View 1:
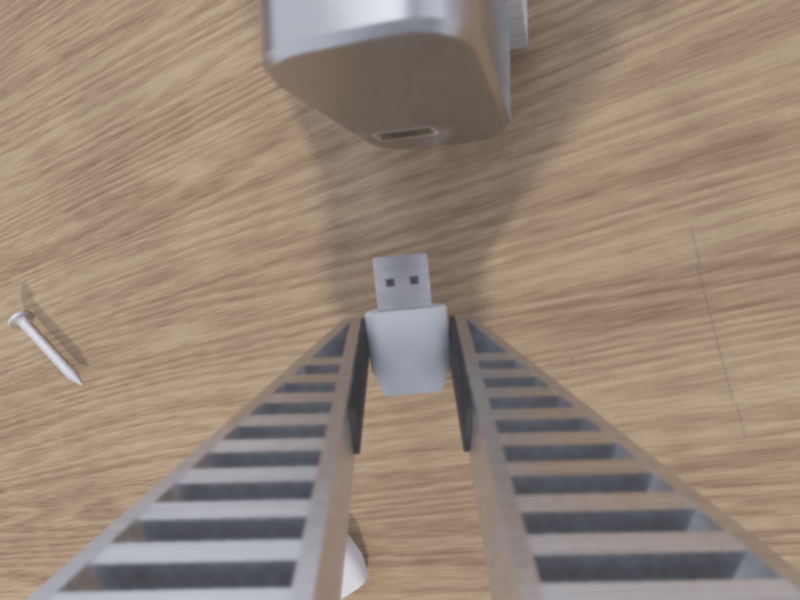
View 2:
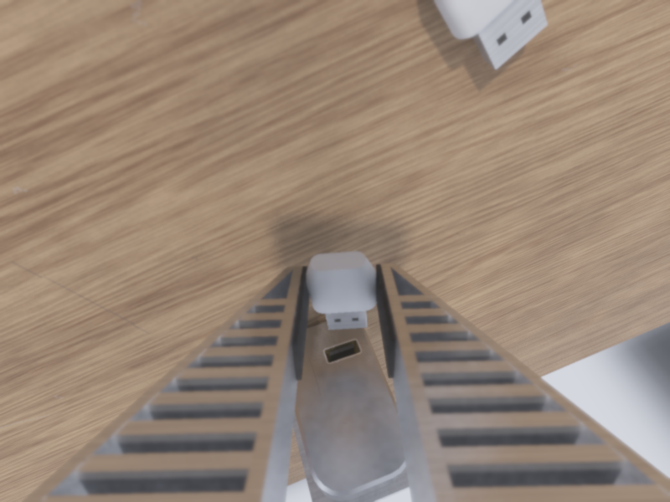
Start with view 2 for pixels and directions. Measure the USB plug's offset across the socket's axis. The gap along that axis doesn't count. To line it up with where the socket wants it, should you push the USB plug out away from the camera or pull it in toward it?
Push out
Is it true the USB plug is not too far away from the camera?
Yes
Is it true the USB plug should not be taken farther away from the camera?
No
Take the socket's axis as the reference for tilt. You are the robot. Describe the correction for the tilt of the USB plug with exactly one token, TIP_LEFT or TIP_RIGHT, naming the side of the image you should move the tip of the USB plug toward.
TIP_LEFT
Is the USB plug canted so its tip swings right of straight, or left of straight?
Right
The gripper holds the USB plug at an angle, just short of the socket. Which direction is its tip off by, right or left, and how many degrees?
Right, 4.3 degrees
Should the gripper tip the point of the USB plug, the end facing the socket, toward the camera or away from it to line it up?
Away from it
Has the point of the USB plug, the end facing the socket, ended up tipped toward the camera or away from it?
Toward the camera
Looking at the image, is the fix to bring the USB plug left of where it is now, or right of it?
The fix is to bring it left.
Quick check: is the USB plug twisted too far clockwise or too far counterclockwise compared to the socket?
clockwise
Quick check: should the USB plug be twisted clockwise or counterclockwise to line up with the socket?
counterclockwise
